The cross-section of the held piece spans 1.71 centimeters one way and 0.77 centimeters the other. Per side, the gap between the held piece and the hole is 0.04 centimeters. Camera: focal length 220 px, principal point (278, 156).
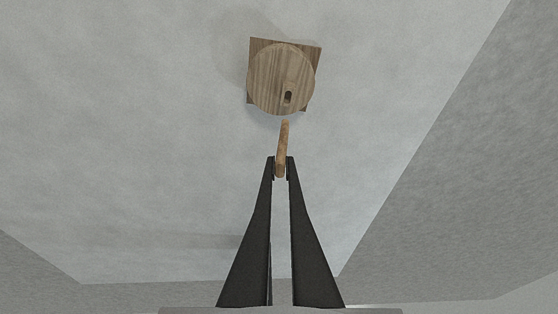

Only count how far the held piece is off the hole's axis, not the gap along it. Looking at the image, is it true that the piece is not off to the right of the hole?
Yes
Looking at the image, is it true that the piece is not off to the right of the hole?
Yes
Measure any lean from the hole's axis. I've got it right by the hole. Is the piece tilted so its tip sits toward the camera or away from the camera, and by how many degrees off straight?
Tip away from the camera, 2°
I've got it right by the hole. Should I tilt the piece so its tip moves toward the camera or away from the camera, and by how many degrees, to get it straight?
Tip toward the camera, 2°
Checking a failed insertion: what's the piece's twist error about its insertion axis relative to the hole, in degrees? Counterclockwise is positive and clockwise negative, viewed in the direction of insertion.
9°
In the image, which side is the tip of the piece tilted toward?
Right
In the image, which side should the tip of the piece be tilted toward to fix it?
Left
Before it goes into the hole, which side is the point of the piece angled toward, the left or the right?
It's angled toward the right.
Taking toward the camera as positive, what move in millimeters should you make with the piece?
-4.7 mm
